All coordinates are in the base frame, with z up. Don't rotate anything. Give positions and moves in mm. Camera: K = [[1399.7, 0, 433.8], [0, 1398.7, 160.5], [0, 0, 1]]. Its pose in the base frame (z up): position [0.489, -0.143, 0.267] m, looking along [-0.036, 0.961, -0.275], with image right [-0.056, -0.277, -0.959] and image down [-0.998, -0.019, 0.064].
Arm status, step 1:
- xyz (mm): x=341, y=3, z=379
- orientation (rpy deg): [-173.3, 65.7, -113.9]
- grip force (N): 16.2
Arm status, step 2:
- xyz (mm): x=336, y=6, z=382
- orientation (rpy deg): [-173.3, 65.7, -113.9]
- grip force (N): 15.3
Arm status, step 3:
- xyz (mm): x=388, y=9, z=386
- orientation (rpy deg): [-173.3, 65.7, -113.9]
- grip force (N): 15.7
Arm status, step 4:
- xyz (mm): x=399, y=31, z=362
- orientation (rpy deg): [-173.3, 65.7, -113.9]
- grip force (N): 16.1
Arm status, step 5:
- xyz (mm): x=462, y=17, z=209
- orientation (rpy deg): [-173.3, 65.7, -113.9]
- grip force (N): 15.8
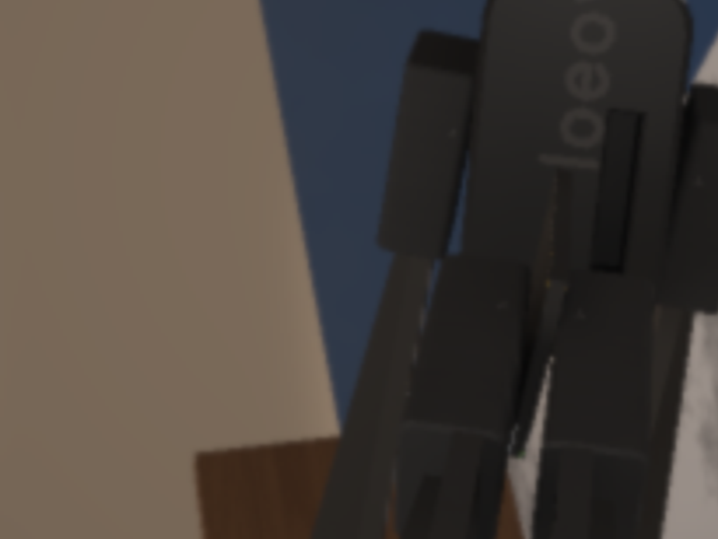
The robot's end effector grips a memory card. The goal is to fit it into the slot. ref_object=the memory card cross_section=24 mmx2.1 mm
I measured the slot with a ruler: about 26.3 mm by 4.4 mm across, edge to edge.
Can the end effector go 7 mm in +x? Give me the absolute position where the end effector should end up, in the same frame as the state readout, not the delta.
x=469, y=17, z=209
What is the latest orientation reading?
[-173.3, 65.7, -113.9]
